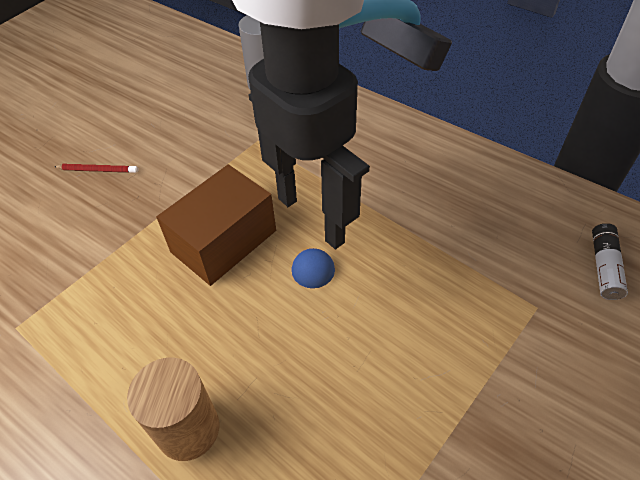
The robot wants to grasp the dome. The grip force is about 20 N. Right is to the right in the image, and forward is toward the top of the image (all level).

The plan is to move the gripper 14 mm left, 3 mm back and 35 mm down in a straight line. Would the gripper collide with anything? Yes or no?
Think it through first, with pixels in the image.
Path of the gripper's tip: [310, 221] to [296, 250]
Height above the table: 70 mm to 35 mm
Nothing is in the way.
Answer: No
